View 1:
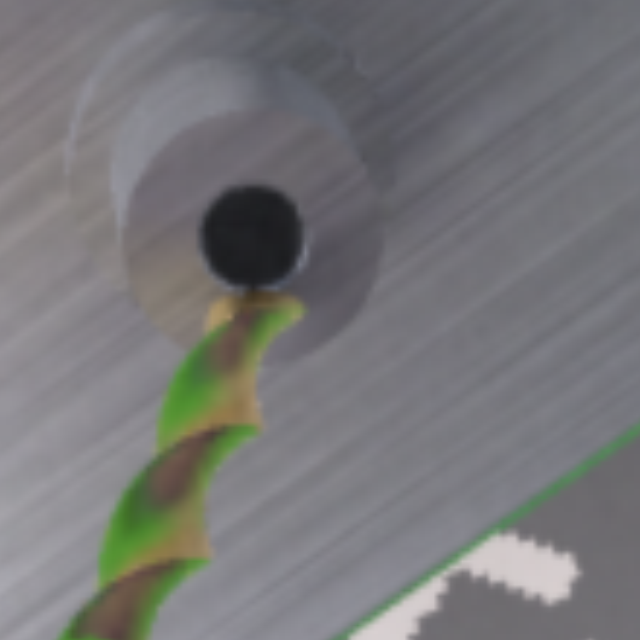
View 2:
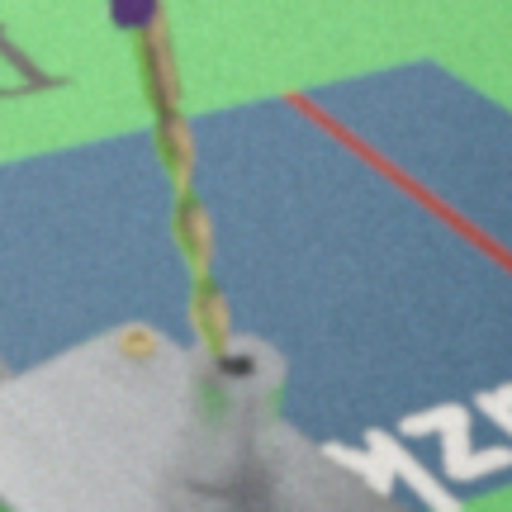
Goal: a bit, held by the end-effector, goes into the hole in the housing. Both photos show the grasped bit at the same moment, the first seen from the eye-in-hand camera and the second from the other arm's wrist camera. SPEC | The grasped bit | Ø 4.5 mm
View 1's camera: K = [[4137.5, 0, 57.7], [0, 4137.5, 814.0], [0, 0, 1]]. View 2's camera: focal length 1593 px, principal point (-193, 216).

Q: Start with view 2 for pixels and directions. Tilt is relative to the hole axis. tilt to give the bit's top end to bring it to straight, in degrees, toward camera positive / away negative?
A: +11°
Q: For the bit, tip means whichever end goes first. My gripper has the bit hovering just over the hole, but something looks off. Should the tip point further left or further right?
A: Further left.
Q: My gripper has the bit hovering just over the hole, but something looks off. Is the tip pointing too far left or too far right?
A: Too far right.
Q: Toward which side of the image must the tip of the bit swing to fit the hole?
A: Left
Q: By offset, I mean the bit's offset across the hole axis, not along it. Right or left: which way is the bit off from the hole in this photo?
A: It's off to the left.
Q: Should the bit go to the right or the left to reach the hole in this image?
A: The right
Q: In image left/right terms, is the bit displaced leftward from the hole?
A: Yes
